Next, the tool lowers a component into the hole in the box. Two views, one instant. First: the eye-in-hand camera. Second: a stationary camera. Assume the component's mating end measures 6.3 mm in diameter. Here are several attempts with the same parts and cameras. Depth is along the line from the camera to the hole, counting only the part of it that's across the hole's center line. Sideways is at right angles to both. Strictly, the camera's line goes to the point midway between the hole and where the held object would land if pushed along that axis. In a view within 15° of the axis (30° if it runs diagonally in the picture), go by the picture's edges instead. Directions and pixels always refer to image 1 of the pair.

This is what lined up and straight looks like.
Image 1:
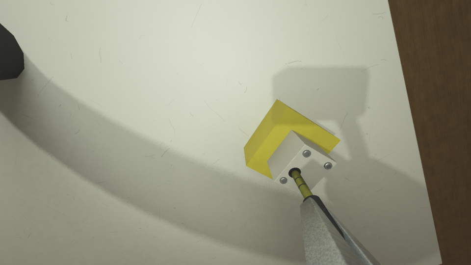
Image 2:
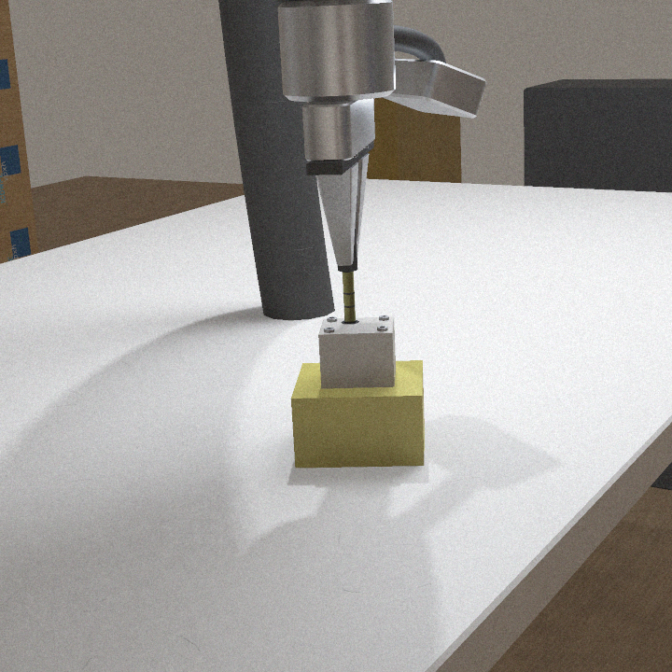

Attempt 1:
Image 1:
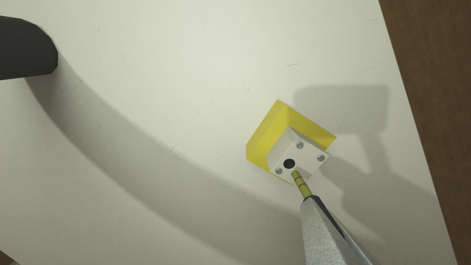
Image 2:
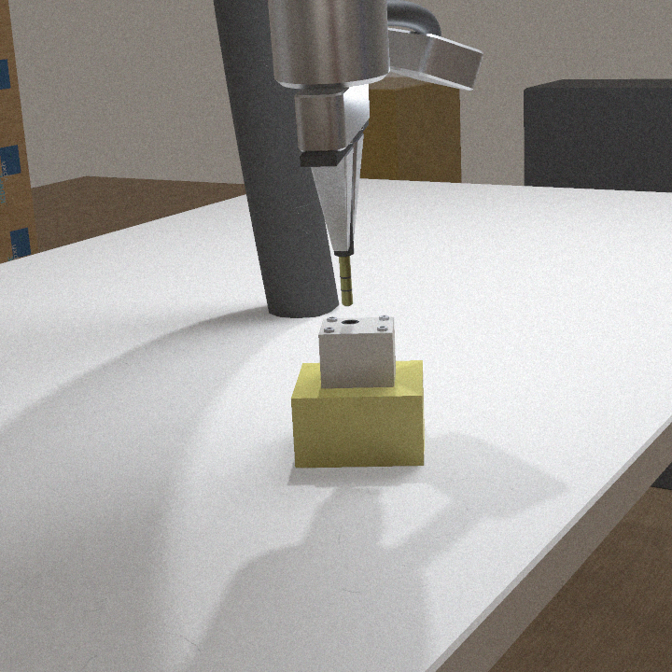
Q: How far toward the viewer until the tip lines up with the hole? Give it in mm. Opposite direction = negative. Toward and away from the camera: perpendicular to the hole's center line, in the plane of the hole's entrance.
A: 2.8
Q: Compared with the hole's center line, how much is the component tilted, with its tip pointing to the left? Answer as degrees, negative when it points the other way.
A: 2
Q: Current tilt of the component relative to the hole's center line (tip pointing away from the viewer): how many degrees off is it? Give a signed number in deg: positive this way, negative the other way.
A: -5
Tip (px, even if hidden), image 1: [294, 172]
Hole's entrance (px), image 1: [289, 163]
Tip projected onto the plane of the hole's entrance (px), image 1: [291, 165]
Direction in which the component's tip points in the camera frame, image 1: [-0.01, -0.38, 0.93]

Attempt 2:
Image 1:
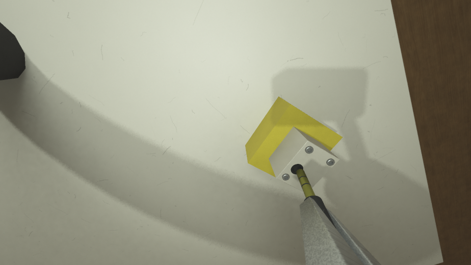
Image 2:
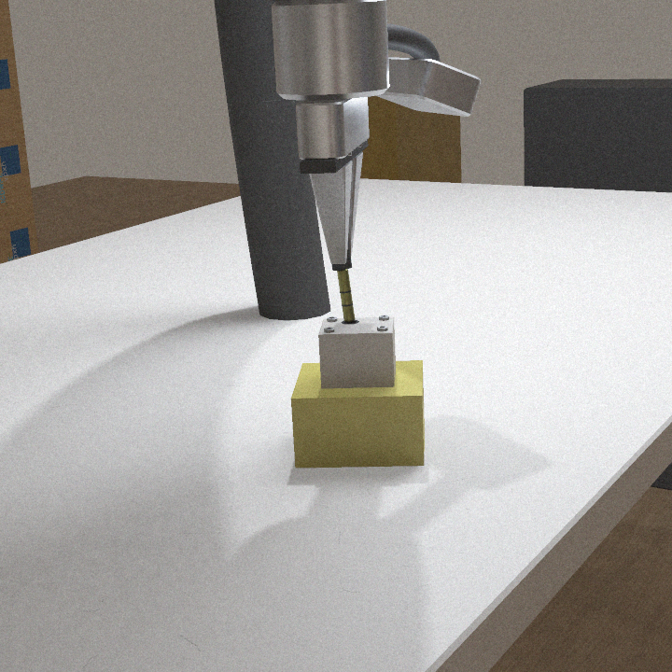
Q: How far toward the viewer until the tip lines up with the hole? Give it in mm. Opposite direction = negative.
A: 2.2
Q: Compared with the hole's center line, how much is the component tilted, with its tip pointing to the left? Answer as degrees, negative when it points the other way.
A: -6
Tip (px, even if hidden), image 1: [299, 171]
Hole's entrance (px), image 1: [297, 169]
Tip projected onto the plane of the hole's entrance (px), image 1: [299, 170]
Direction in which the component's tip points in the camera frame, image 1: [0.09, -0.42, 0.90]
